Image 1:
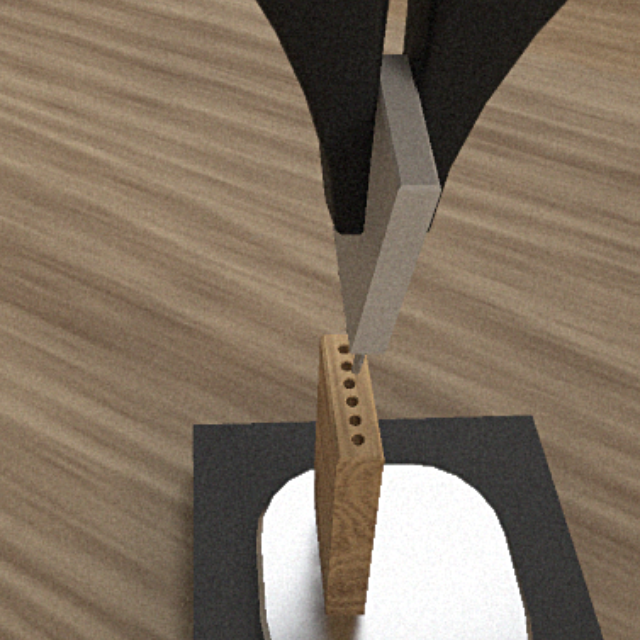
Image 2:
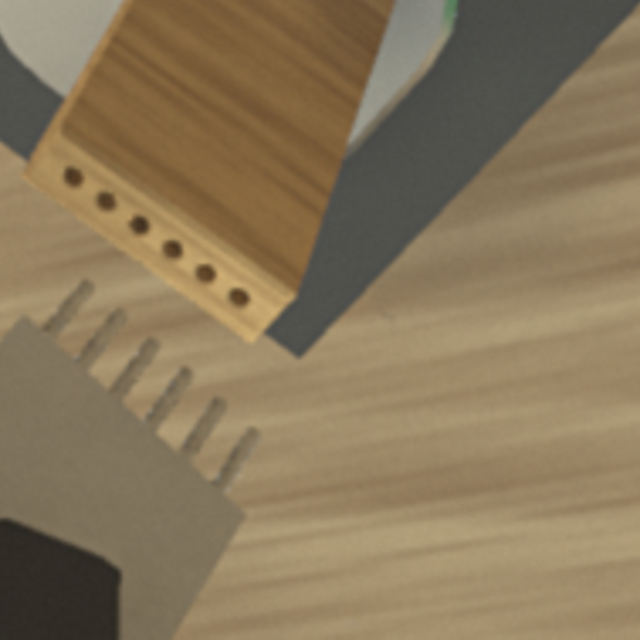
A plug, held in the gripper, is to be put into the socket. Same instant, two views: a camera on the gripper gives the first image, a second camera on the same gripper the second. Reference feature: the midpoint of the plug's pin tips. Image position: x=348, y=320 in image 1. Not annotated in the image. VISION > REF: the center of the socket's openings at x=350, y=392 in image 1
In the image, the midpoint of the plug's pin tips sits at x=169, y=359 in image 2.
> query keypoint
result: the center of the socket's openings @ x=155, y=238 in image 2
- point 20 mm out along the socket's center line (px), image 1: x=360, y=273
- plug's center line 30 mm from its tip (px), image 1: x=397, y=142
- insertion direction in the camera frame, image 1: [0.08, 0.75, 0.66]
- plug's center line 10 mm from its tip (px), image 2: x=90, y=468
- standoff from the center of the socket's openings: 8.3 mm
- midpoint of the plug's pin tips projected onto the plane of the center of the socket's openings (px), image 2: x=205, y=272
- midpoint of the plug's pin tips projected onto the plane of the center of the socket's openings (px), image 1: x=345, y=366
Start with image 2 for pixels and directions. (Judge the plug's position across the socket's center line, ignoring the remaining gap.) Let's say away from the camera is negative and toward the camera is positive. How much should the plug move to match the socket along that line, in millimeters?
+0.7 mm
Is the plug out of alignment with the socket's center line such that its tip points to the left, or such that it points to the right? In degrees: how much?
right, 10 deg
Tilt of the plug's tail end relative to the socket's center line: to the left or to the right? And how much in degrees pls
left, 10 deg
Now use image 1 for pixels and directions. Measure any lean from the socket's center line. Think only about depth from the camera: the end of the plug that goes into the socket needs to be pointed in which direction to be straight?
Toward the camera
